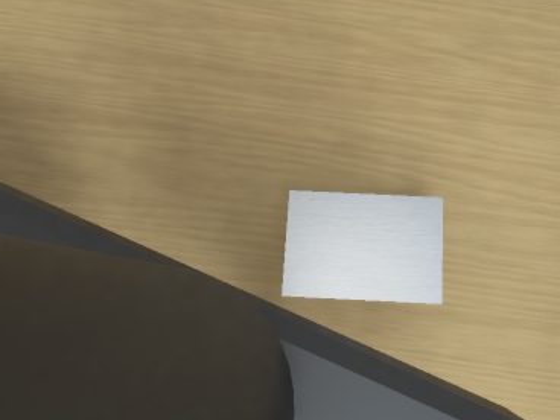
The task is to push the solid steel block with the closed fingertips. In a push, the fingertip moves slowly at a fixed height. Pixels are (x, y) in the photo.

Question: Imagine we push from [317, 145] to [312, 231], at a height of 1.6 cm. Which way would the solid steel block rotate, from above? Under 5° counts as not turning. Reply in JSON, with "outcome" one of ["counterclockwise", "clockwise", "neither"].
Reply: {"outcome": "counterclockwise"}
